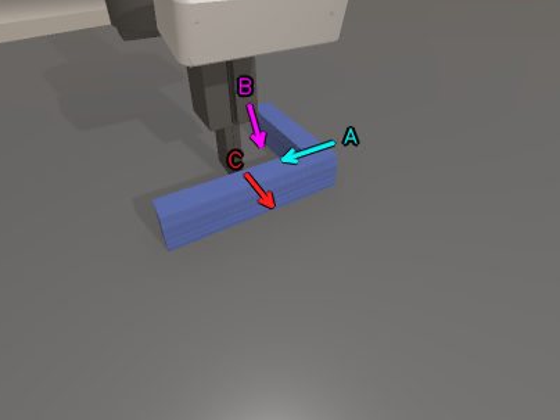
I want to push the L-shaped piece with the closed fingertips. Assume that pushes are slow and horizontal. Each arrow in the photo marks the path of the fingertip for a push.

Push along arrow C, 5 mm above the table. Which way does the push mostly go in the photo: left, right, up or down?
down

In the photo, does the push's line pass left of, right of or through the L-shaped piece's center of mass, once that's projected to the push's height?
Left of it

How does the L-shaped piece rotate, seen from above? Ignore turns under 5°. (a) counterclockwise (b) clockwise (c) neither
a
